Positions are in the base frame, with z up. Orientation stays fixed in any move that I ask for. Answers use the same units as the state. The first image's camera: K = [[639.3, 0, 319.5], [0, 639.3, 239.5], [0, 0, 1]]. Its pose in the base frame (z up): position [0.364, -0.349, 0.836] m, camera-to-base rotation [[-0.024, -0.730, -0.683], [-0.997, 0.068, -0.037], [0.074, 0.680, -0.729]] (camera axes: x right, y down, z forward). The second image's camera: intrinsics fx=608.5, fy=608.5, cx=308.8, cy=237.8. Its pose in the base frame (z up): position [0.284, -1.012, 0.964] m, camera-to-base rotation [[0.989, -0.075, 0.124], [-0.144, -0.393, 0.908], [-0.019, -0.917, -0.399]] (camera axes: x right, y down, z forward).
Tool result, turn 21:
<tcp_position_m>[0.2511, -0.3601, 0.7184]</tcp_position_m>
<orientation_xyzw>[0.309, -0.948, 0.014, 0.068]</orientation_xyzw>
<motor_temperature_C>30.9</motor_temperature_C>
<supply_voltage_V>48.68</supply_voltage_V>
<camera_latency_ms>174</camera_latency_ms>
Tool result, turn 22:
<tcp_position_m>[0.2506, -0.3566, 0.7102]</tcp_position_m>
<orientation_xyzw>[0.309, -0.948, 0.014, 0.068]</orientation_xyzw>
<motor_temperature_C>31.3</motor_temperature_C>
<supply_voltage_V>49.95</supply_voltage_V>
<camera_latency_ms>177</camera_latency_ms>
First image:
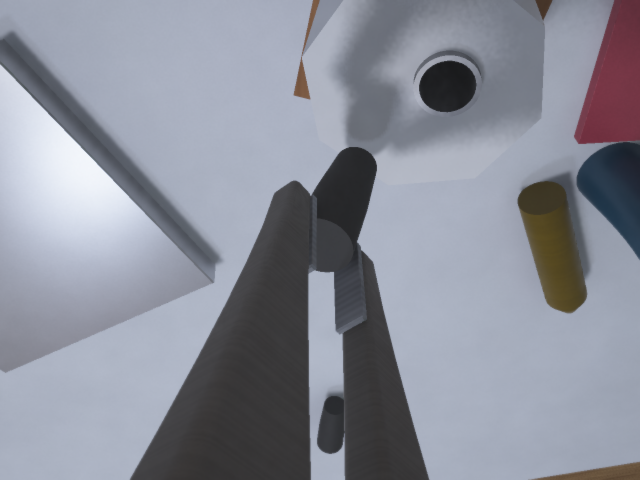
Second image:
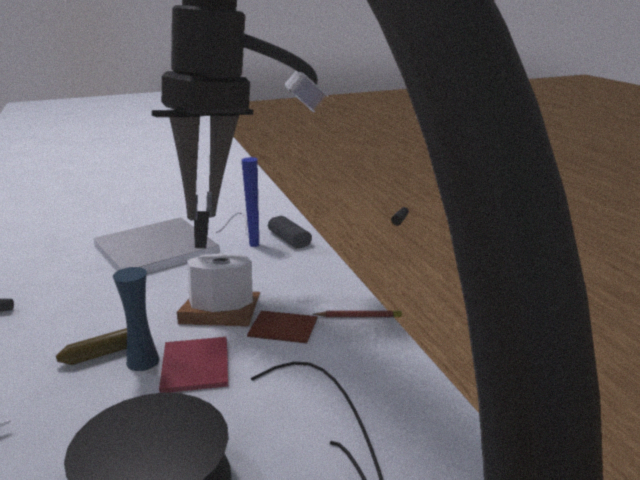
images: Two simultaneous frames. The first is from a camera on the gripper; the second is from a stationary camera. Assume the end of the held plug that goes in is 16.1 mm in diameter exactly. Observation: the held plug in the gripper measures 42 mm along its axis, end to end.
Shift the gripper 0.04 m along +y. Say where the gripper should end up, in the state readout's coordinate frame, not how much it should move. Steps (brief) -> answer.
Now at [0.2506, -0.3566, 0.7102]
Move by [0.0000, 0.0400, 0.0000]
x: 0.2506 + 0.0000 = 0.2506
y: -0.3566 + 0.0400 = -0.3166
z: 0.7102 + 0.0000 = 0.7102
Final answer: [0.2506, -0.3166, 0.7102]

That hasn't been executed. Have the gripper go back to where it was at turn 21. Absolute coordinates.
[0.2511, -0.3601, 0.7184]
